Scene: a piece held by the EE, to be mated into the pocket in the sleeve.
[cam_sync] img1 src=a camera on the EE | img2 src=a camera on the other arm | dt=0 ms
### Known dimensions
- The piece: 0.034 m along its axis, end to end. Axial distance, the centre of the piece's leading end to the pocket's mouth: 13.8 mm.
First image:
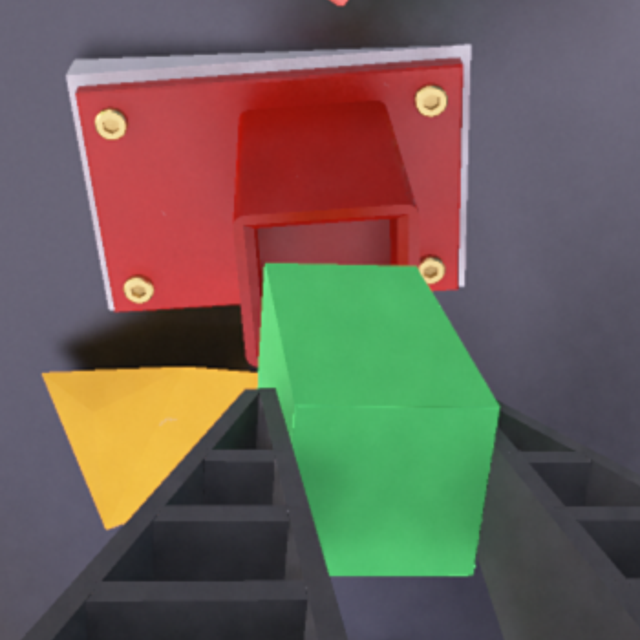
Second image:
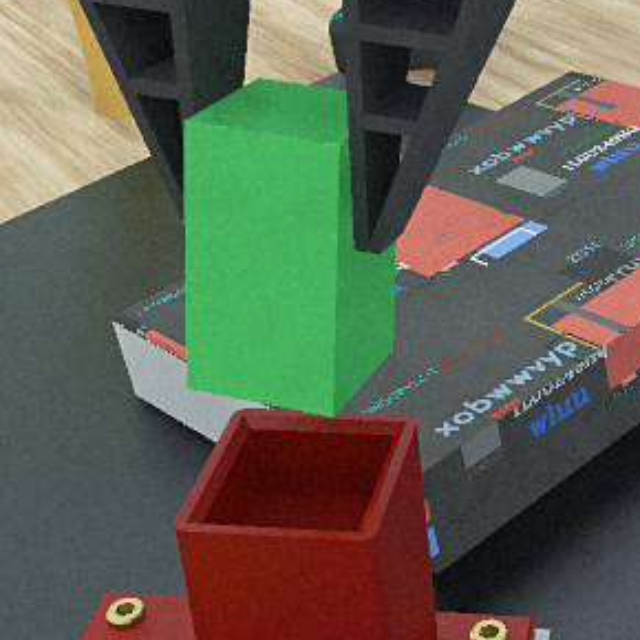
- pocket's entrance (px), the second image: (300, 470)
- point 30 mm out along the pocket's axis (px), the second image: (272, 264)
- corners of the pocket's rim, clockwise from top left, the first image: (253, 233), (398, 223), (400, 342), (264, 350)

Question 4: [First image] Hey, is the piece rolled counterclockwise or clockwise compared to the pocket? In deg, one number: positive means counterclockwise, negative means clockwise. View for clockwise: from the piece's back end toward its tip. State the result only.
-8
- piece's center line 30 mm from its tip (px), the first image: (380, 471)
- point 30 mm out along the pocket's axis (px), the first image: (345, 432)
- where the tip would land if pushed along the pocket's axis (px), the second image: (305, 459)

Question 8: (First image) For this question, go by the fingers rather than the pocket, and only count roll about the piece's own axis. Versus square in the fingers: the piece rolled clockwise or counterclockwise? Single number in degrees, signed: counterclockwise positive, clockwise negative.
0
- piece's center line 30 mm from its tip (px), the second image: (296, 139)

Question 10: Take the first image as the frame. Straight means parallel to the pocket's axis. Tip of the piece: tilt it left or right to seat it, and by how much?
Right by 5°

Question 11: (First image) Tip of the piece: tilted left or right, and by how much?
Left by 5°
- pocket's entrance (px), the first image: (329, 289)
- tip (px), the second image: (293, 369)

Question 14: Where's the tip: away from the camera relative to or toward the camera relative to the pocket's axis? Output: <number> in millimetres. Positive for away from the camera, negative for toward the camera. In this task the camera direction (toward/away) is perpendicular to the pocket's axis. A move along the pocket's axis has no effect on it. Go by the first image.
-2.1
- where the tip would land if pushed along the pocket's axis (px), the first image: (328, 276)

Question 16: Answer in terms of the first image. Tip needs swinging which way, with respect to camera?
Toward the camera.
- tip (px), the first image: (335, 333)
